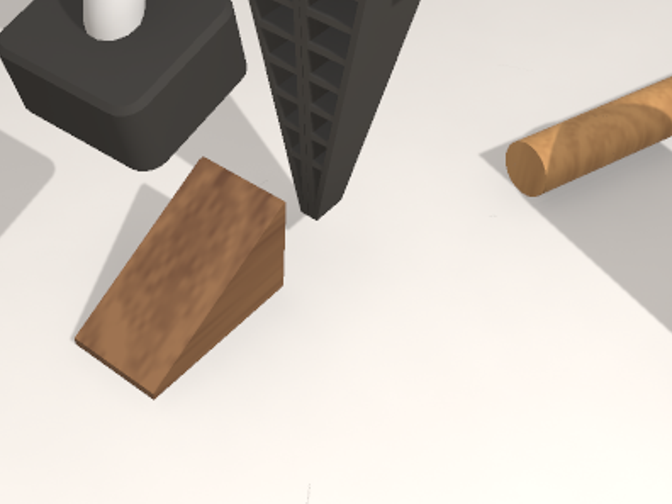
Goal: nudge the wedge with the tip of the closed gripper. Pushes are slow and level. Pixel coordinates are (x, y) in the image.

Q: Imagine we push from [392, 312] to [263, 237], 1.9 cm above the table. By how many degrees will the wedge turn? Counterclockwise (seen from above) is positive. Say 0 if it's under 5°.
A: 17

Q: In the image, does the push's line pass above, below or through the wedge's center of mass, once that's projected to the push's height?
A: Above it

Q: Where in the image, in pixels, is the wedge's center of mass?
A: [199, 271]

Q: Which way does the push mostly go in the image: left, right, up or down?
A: left
